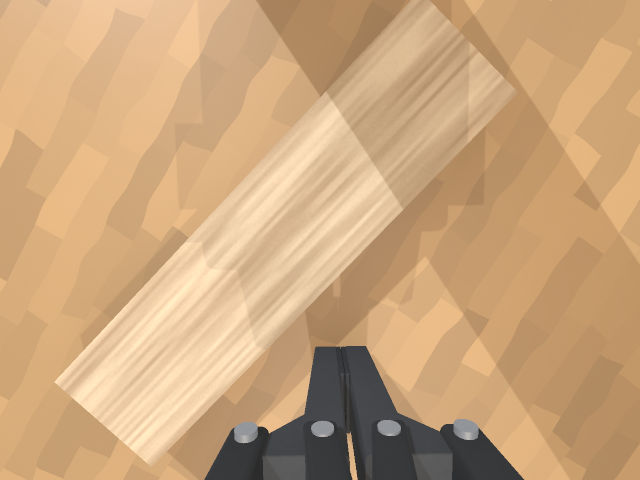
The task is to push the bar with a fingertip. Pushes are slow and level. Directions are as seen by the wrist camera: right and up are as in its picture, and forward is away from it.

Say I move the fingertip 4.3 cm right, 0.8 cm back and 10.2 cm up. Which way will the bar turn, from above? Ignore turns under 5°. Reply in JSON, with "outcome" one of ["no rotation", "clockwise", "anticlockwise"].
{"outcome": "anticlockwise"}

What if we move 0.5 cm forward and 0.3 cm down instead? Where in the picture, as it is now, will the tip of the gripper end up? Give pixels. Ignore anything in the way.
(340, 375)

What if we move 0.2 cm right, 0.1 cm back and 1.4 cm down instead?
(348, 414)

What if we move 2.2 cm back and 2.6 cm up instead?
(345, 307)

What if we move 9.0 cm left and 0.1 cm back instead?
(75, 372)
